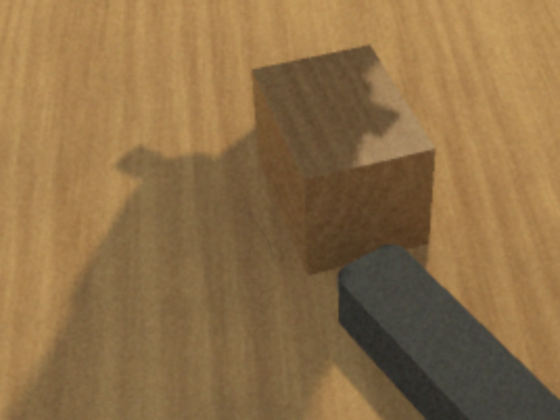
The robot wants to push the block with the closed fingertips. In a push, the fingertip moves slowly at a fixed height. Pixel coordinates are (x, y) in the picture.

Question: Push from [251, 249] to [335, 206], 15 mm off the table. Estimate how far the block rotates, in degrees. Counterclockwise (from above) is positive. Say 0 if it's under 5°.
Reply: 35

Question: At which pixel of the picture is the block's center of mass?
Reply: [340, 156]

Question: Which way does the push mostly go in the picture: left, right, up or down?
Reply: right
